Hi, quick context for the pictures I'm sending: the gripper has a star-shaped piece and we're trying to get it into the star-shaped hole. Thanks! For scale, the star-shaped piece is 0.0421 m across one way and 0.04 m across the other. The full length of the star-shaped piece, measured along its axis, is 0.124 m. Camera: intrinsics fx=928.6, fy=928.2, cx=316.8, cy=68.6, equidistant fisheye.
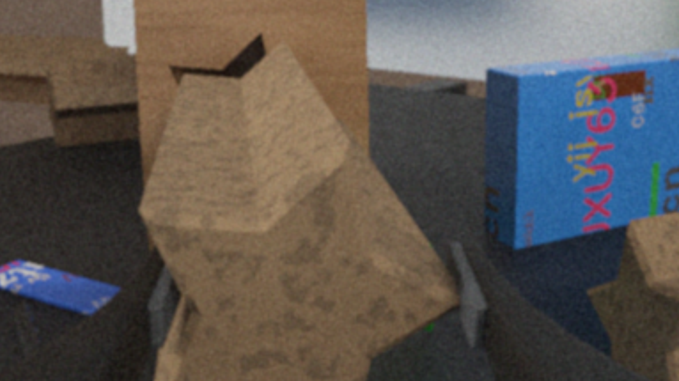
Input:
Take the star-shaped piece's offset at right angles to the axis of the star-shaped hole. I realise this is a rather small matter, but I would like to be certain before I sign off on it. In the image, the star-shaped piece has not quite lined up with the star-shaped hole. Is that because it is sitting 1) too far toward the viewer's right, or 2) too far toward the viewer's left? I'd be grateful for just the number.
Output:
1
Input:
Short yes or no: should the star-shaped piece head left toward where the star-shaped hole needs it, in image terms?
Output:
Yes
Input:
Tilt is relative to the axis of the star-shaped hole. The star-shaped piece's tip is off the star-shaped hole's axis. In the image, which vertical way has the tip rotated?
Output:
Down
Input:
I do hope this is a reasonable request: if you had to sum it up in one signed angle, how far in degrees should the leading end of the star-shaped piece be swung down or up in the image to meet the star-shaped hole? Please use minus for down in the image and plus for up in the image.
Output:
+2°
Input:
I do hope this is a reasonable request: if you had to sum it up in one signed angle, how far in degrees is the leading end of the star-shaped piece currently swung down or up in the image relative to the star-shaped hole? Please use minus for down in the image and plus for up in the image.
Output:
-2°
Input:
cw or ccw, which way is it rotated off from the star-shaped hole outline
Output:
cw
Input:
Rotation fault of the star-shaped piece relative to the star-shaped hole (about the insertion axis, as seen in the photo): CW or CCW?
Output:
CW
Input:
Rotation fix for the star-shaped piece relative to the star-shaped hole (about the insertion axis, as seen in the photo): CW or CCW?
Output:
CCW
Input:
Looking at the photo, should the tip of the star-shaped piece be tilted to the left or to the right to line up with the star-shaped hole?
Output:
To the right.
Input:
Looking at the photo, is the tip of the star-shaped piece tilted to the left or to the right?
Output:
To the left.
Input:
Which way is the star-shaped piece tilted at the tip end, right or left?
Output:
Left
